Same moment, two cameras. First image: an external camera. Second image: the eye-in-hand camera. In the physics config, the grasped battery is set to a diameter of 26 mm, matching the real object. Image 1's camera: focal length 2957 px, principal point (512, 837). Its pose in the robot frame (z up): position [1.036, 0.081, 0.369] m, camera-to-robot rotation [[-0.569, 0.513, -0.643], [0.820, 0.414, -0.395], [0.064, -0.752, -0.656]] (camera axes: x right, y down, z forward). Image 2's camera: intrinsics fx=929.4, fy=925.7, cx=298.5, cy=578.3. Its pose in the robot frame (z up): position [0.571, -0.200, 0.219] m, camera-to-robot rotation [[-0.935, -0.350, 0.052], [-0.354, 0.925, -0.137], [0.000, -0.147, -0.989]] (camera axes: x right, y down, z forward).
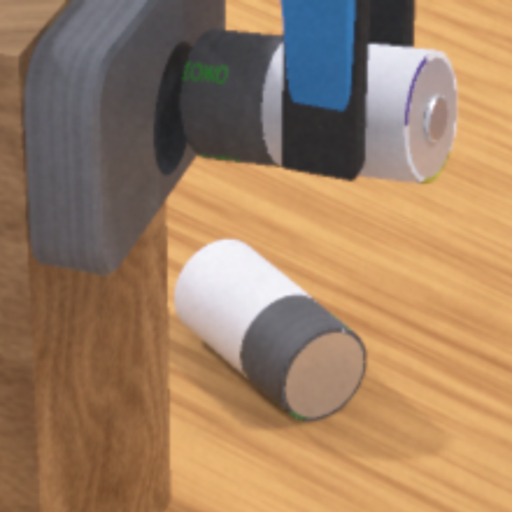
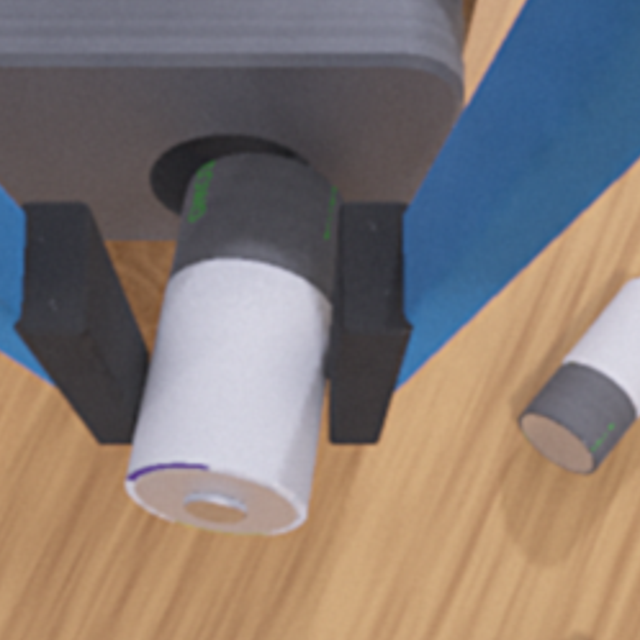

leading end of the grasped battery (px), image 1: (209, 93)
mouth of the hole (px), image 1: (175, 108)
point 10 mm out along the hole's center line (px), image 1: (222, 117)
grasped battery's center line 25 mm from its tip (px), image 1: (319, 105)
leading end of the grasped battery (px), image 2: (268, 211)
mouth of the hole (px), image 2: (234, 186)
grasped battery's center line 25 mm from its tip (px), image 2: (243, 350)
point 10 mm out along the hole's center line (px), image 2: (233, 244)
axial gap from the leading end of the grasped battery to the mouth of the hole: 5 mm
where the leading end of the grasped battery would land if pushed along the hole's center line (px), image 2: (268, 180)
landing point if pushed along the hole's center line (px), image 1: (184, 89)
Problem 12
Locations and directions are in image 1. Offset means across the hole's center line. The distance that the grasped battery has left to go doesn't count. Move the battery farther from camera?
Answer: No
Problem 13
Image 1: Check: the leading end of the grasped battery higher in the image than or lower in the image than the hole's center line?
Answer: higher
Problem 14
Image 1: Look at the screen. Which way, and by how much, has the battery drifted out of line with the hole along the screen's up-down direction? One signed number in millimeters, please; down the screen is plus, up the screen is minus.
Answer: -4 mm
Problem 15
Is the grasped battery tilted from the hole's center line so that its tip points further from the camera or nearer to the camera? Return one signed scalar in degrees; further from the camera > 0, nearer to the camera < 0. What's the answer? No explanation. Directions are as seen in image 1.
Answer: 11
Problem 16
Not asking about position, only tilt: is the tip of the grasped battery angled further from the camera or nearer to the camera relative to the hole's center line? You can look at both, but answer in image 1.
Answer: further
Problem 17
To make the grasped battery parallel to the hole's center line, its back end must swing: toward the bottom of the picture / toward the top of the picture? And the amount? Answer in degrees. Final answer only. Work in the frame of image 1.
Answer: 3° down
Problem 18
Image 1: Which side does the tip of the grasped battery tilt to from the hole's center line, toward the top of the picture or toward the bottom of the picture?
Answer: down
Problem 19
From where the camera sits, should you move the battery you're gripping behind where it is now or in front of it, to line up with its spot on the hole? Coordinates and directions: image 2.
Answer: Behind
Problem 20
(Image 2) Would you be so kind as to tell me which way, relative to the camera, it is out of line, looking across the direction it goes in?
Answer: Toward the camera
